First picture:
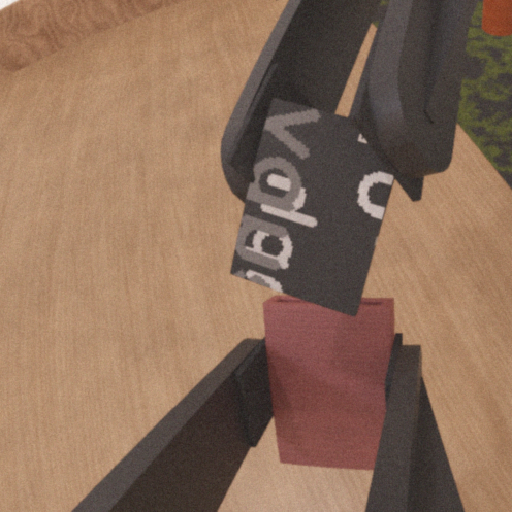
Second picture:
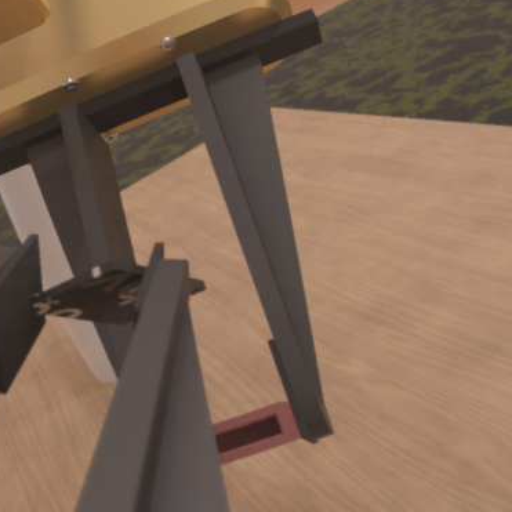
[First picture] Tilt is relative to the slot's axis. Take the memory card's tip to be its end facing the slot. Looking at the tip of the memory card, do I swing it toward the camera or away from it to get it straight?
Toward
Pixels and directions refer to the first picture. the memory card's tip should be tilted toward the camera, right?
yes
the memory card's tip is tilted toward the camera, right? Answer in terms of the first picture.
no
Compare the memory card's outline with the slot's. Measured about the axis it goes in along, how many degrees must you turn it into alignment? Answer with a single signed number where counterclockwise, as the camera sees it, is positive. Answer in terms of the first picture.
+2 degrees
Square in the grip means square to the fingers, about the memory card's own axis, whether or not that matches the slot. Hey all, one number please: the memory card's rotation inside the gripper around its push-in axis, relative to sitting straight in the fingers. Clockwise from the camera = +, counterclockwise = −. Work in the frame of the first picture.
-21°
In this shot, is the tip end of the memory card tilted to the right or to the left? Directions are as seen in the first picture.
It's tilted to the left.
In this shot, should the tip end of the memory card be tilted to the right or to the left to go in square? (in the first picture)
It should be tilted to the right.
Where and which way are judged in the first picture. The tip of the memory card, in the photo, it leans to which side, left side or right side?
left
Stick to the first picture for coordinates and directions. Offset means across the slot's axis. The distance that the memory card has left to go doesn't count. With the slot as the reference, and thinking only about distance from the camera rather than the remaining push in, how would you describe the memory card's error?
Closer to the camera than the target
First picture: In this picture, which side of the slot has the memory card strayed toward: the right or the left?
It has strayed toward the left.
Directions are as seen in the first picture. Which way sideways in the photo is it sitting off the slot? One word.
left
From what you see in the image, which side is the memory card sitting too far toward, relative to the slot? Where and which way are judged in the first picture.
The left
